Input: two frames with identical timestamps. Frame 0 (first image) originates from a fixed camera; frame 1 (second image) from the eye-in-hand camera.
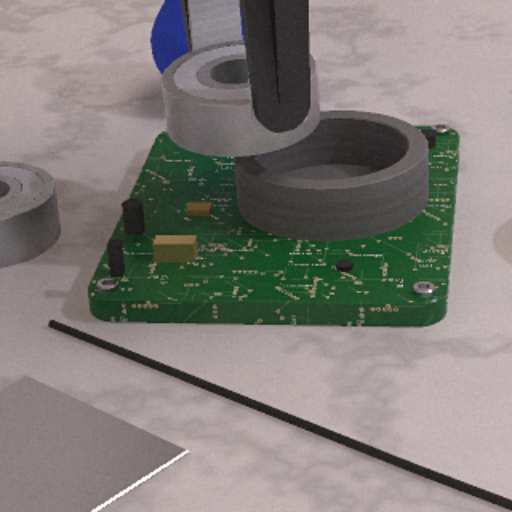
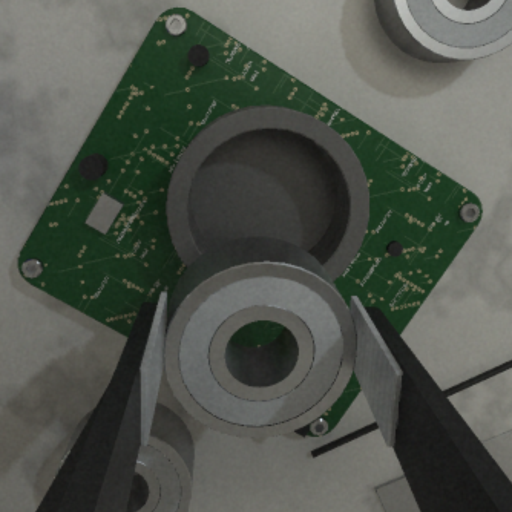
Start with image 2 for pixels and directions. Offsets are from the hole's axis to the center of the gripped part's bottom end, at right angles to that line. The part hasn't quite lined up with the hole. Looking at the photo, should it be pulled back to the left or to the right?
It should be pulled back to the right.

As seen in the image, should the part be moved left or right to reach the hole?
Right

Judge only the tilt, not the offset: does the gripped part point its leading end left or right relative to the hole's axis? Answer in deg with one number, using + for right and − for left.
-2

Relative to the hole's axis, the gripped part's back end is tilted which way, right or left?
right

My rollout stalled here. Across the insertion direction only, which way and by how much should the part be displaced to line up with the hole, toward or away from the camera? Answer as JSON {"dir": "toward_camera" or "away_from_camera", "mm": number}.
{"dir": "toward_camera", "mm": 22}

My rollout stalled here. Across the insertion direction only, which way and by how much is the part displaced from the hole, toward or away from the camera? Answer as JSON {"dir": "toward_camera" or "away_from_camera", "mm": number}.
{"dir": "away_from_camera", "mm": 22}

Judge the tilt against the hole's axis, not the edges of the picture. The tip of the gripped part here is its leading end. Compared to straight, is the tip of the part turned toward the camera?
Yes

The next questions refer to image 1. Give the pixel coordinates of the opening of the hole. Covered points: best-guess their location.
(330, 147)

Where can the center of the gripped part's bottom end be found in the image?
(243, 121)

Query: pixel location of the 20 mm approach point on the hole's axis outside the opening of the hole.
(328, 76)

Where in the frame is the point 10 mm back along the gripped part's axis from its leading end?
(240, 86)

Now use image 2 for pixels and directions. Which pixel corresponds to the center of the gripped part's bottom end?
(254, 317)

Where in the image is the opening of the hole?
(269, 210)

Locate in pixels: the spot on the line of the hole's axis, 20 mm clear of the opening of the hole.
(278, 234)

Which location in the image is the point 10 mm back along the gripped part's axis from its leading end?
(259, 342)

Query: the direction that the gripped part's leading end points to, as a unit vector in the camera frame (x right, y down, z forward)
[-0.08, -0.19, 0.98]

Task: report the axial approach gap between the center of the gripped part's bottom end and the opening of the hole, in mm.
11 mm

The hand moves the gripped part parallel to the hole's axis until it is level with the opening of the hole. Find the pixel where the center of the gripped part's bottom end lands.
(251, 296)

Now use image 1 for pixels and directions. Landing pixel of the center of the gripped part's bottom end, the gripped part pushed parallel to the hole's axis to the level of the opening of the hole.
(245, 160)
